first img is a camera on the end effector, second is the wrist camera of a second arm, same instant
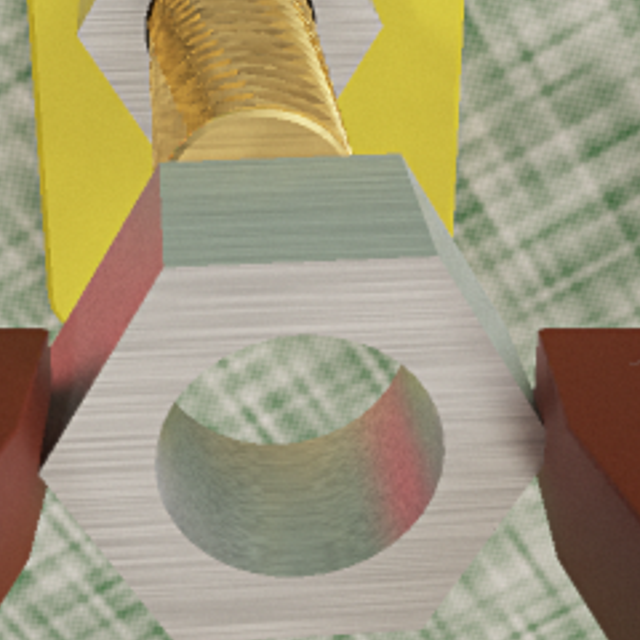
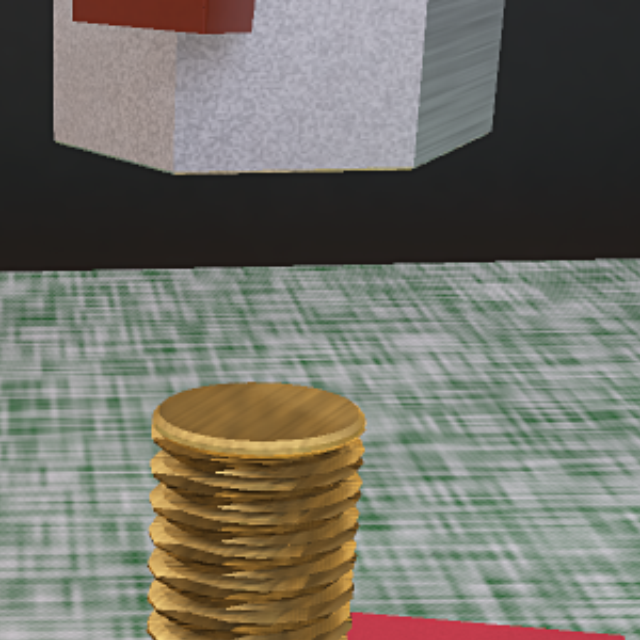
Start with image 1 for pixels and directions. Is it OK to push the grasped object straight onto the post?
Yes. It's lined up and straight, so guide it straight on.
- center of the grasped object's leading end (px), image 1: (280,337)
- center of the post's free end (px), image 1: (259,205)
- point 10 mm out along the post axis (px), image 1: (266,246)
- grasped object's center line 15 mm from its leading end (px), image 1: (295,424)
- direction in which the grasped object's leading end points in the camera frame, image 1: [-0.09, -0.42, 0.90]
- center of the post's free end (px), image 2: (258,410)
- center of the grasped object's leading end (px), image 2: (271,138)
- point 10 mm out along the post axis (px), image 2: (263,319)
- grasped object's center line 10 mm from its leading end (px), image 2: (276,33)
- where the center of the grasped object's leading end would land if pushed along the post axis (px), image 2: (258,410)
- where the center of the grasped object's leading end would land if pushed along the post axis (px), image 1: (259,206)
